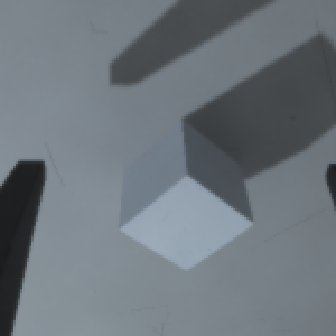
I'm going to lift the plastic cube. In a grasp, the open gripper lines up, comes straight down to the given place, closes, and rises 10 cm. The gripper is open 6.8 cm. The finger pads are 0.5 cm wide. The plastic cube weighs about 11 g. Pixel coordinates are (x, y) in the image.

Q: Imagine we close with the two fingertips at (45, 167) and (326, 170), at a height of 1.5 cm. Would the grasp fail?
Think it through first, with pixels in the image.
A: Way in: clear.
The fingers overlap it by 0.7 cm from their tips.
They meet a corner or a slope.
That's too steep for friction to hold.
Answer: Yes.
